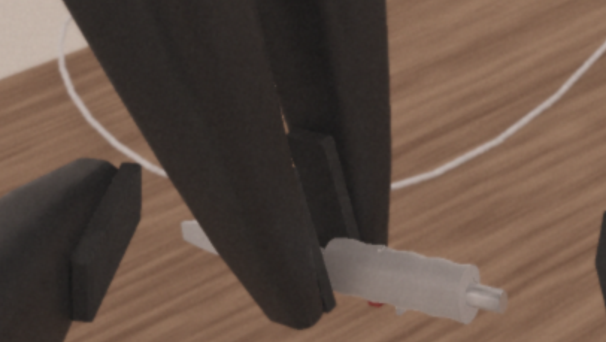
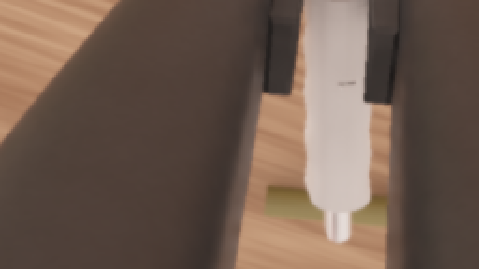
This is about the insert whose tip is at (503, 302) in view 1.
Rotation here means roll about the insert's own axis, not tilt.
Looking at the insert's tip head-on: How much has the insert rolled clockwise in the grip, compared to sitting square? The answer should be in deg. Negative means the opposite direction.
14
